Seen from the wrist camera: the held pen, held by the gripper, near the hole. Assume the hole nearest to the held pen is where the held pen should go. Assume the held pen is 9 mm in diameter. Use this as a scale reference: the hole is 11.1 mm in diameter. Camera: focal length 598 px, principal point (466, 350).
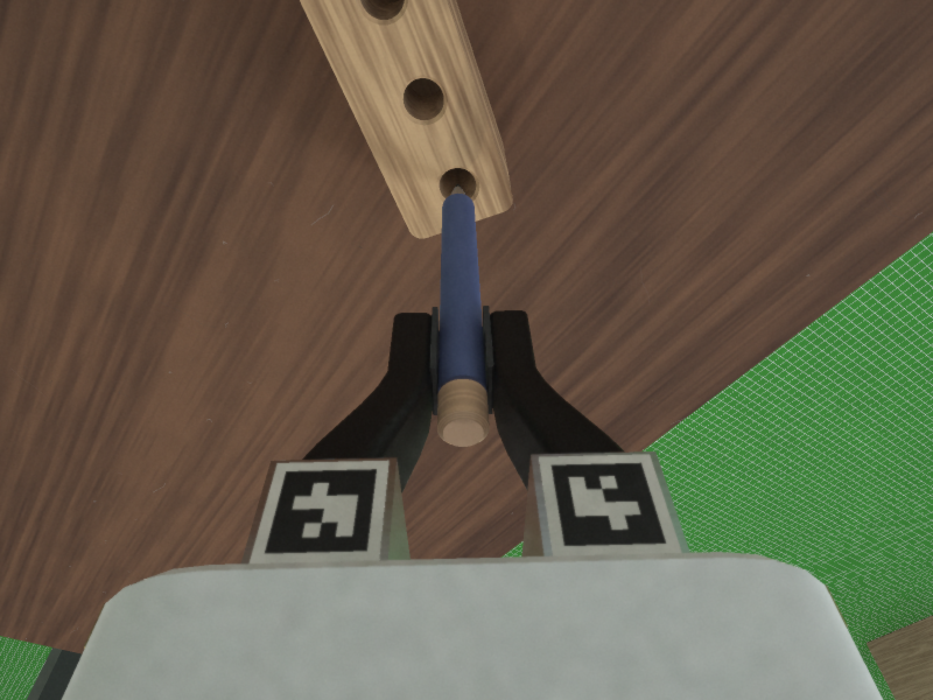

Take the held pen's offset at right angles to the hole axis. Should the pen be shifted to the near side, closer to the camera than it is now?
No
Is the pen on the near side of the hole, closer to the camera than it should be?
Yes
